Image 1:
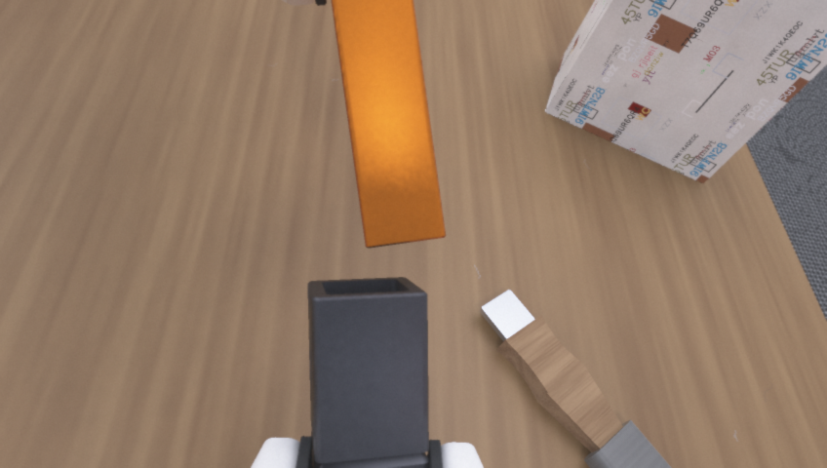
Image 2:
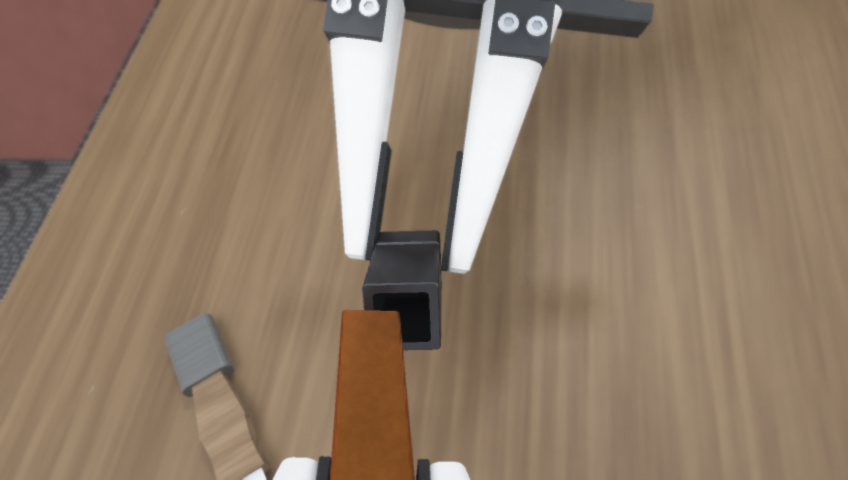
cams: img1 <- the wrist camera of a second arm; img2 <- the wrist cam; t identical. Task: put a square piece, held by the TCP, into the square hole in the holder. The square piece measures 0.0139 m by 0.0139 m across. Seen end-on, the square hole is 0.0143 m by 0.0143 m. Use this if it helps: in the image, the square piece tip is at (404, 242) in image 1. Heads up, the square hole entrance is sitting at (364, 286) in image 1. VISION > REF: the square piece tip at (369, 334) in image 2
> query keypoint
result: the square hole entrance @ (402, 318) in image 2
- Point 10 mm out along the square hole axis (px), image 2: (399, 337)
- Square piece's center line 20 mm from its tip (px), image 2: (370, 386)
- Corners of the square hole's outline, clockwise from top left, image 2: (372, 293), (428, 291), (431, 341), (376, 343)
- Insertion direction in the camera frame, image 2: [0.03, -0.35, 0.94]
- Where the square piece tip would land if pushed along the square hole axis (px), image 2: (373, 319)
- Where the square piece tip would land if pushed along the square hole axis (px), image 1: (404, 284)

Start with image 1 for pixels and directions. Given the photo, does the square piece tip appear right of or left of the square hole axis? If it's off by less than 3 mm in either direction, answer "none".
Right

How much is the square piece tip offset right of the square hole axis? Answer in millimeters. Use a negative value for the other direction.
7

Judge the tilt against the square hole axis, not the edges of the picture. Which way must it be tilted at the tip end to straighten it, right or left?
left

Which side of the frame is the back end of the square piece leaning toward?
Left

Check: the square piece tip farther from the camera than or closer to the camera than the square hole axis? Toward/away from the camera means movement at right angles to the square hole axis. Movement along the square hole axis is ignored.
Farther

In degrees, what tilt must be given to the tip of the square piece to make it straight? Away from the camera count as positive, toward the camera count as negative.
+3°

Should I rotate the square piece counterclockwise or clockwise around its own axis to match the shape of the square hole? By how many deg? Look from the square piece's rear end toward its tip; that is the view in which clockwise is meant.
7 degrees counterclockwise

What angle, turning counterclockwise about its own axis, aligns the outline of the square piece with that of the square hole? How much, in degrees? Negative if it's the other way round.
7

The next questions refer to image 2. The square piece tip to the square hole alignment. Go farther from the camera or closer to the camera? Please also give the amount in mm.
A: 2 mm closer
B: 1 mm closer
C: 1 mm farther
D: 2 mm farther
A

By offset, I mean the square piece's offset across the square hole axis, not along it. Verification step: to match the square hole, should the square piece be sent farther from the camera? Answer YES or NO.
NO
